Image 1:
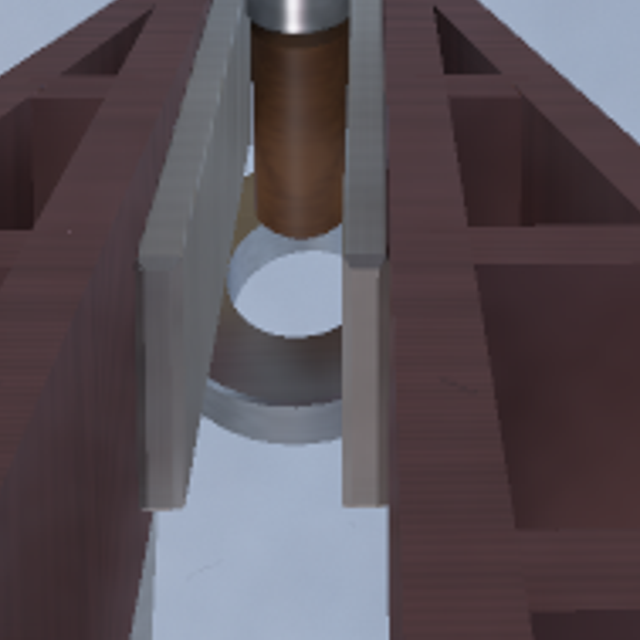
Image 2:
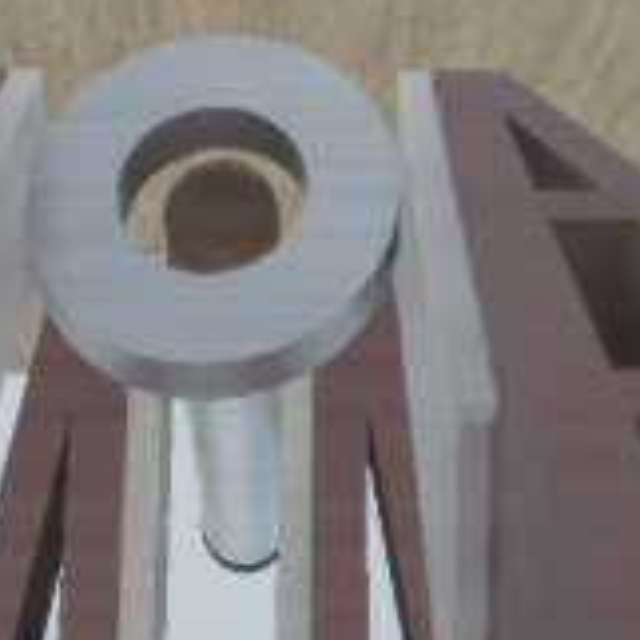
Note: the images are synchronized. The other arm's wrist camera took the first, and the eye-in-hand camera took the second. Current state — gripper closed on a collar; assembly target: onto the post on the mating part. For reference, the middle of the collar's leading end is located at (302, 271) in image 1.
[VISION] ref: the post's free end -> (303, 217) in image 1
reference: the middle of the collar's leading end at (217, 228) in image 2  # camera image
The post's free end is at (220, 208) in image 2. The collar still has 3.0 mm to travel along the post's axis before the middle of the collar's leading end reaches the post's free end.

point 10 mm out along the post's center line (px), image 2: (215, 144)
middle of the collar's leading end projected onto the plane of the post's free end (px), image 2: (219, 246)
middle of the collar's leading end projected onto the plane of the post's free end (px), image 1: (301, 239)
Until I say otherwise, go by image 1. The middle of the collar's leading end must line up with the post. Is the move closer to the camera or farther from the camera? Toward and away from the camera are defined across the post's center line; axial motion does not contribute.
farther
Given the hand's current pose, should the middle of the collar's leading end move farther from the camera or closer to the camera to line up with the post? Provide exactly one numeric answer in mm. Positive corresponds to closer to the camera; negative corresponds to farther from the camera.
-2.5
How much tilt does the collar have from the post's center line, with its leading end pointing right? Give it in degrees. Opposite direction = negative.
-3
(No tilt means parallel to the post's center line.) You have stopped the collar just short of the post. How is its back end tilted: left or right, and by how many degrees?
Right, 3°
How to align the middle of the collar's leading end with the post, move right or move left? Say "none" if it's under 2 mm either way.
none
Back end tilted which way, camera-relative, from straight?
Away from the camera.
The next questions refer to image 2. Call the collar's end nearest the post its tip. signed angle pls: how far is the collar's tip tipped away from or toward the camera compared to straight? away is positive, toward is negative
-11°
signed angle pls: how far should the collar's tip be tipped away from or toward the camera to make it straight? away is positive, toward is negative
+11°
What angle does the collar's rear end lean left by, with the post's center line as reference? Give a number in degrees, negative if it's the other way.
2
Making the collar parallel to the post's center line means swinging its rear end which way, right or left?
right
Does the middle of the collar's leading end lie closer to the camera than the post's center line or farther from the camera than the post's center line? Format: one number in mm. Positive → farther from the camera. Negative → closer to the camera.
-2.4
